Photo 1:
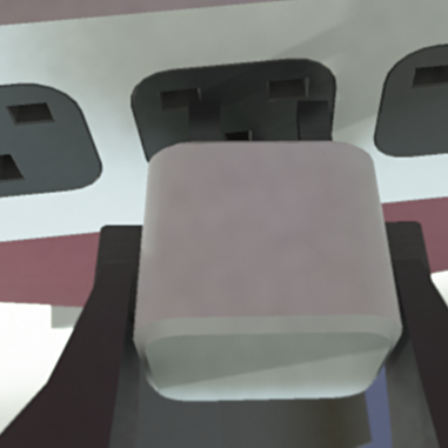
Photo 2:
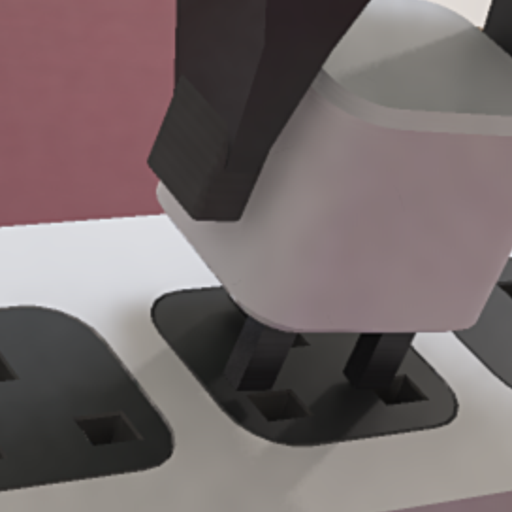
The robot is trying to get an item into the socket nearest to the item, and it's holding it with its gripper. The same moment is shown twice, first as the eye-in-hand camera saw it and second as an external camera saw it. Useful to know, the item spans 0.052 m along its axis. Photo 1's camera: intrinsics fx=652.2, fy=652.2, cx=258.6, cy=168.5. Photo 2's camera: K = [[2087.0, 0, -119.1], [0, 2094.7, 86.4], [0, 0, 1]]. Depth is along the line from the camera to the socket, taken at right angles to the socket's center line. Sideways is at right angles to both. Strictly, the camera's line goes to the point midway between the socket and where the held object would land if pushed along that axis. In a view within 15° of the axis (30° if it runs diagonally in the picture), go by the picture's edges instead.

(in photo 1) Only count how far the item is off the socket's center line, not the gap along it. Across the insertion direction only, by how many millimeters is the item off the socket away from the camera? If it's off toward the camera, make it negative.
+2.8 mm
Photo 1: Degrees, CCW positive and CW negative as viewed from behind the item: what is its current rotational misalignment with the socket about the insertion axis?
-3°
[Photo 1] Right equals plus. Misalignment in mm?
4.2 mm
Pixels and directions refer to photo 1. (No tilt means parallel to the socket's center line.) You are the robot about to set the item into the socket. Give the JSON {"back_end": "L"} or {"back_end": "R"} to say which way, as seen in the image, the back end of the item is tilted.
{"back_end": "L"}
